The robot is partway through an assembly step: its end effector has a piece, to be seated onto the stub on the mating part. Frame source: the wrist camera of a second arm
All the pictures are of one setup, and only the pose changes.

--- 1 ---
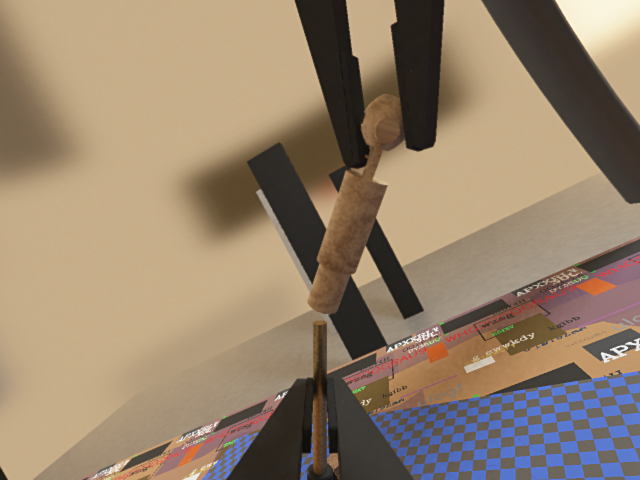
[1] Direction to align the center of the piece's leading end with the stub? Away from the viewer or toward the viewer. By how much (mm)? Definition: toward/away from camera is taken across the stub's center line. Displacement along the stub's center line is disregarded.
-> 1 mm toward
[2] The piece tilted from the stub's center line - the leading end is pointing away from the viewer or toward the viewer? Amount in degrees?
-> 13° away
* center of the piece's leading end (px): (322, 305)
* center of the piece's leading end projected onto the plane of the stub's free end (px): (322, 321)
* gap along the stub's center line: 6 mm

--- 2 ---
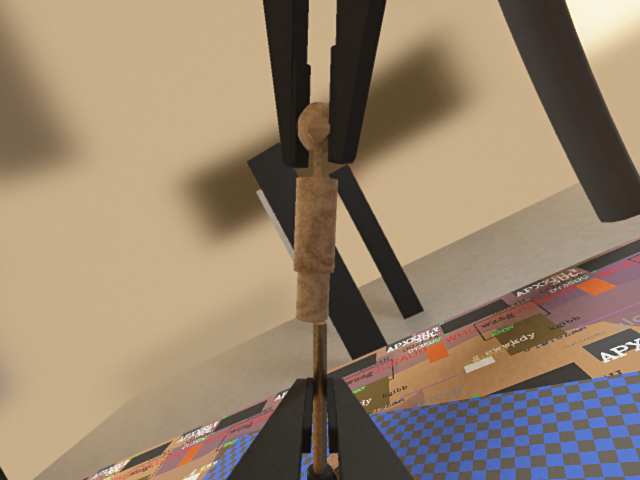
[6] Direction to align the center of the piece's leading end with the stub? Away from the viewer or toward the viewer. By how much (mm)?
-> 3 mm away
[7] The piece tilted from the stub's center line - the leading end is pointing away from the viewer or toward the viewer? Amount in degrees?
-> 1° toward
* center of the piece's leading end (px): (311, 317)
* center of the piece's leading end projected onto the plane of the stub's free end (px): (311, 324)
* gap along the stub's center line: 3 mm

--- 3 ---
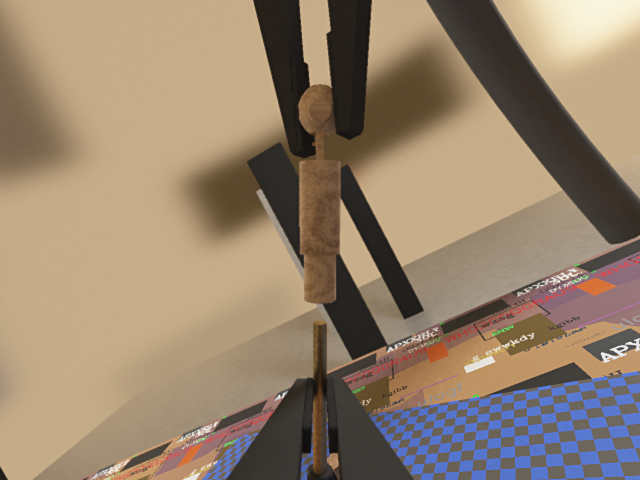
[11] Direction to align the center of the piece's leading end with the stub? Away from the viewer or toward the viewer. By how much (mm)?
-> 0 mm
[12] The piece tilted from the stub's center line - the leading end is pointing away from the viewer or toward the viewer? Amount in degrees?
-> 0°
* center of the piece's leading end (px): (320, 299)
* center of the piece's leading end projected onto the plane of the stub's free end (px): (320, 322)
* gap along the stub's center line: 9 mm
